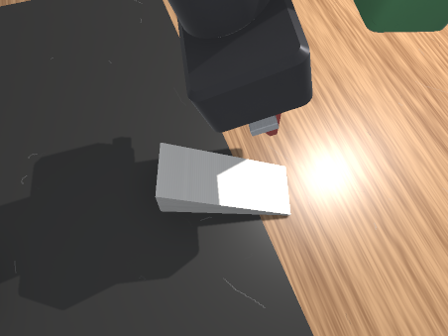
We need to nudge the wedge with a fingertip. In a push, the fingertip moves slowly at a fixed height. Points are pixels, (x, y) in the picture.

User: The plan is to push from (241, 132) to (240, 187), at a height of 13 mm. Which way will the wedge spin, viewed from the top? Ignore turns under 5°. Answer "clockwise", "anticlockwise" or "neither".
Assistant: clockwise

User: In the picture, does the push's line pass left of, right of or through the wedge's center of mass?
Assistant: Right of it

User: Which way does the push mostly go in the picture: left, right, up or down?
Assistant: down
